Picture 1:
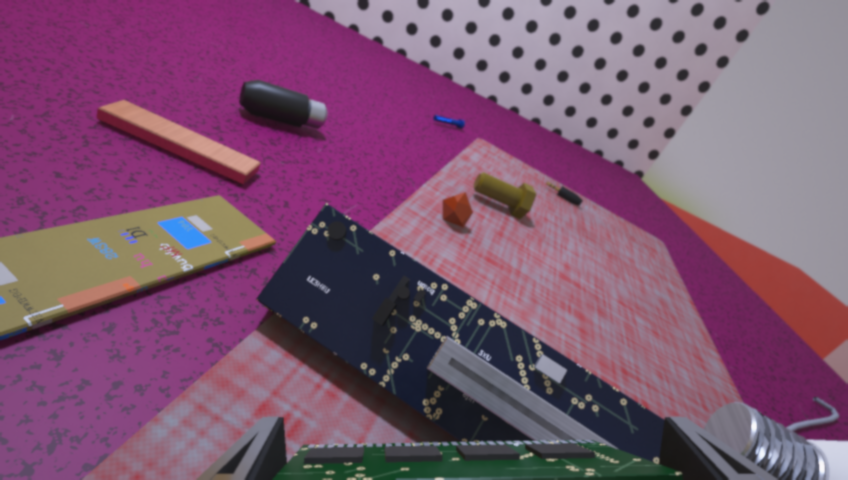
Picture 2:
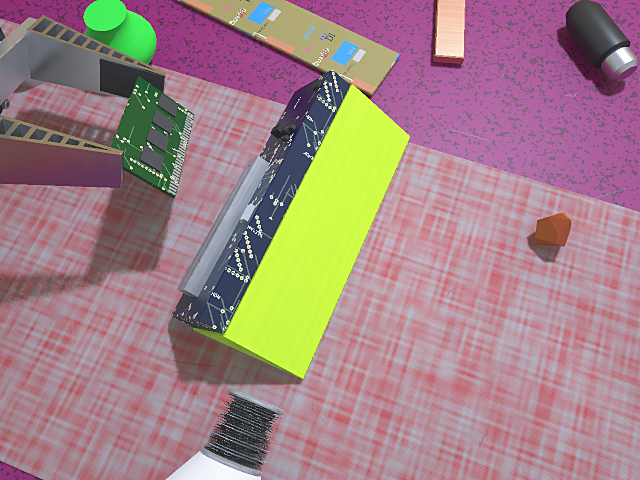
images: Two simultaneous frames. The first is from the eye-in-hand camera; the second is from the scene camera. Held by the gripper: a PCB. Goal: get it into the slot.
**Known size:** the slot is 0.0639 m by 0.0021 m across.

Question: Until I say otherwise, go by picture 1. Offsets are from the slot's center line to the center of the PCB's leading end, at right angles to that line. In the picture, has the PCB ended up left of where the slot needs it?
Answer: Yes
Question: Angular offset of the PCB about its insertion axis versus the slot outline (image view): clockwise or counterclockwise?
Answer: counterclockwise
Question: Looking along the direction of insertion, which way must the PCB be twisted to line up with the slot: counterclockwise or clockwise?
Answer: clockwise
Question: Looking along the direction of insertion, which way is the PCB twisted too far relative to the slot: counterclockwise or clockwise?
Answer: counterclockwise
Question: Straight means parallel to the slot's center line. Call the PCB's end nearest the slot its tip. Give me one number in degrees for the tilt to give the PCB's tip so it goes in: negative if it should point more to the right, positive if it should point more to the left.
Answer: -5.8°
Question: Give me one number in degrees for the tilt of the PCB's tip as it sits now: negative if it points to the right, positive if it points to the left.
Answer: +5.8°
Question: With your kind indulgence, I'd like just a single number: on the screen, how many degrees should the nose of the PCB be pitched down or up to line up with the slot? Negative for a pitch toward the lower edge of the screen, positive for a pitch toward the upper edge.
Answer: +1.5°
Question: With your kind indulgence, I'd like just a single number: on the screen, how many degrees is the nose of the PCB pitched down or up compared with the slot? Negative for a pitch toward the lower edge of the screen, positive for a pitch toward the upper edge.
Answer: -1.5°
